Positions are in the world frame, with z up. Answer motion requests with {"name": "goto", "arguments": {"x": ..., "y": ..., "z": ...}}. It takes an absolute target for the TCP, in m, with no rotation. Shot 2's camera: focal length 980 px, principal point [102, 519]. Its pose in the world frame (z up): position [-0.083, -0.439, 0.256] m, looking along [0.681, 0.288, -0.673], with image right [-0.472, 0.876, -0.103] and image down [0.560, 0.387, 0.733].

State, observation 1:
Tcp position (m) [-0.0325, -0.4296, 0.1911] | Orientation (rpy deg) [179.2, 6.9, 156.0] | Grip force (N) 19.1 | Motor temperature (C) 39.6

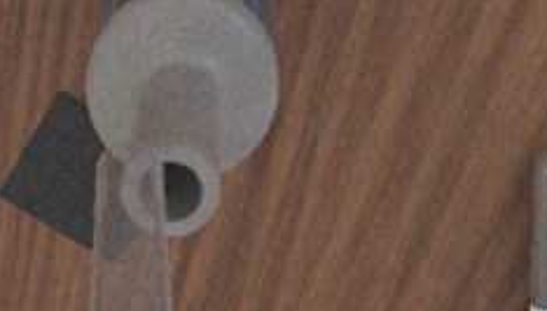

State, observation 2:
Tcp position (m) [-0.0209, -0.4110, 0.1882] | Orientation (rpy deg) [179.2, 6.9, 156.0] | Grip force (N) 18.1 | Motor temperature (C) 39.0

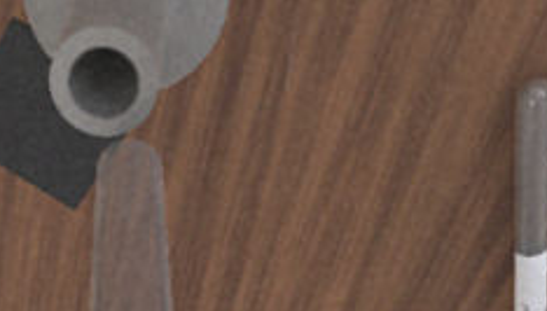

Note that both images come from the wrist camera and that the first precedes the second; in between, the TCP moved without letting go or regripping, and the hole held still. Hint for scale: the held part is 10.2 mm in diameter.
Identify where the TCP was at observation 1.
[-0.0325, -0.4296, 0.1911]
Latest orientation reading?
[179.2, 6.9, 156.0]
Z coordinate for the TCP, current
0.1882 m
